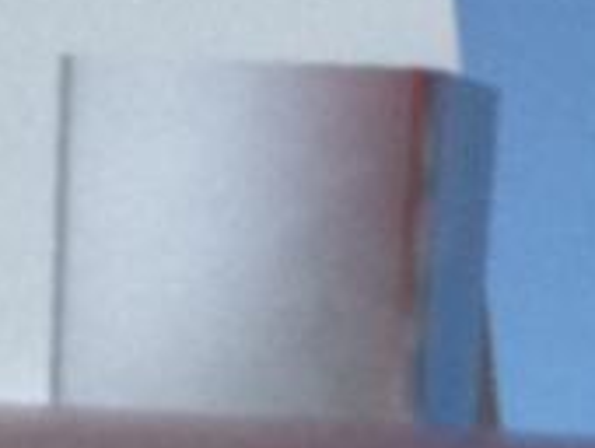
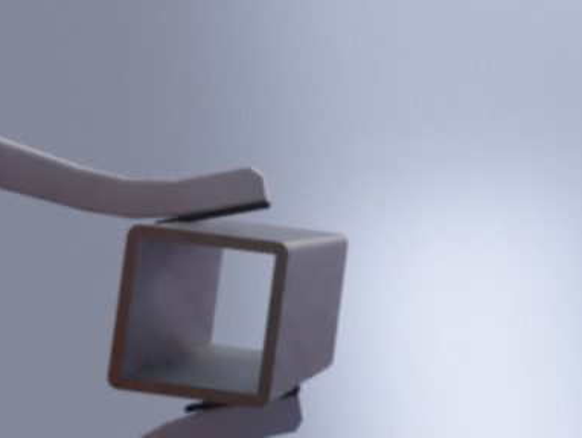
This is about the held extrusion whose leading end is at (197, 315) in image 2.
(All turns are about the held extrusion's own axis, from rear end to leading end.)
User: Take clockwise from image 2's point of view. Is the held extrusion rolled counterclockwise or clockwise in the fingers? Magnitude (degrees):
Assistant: 17° clockwise
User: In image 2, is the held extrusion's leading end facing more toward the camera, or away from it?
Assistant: toward
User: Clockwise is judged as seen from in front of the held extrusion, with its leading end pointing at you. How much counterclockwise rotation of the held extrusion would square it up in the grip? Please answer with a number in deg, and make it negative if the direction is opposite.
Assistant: 17
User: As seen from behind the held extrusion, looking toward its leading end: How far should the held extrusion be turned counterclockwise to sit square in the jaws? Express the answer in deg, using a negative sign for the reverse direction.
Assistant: -17
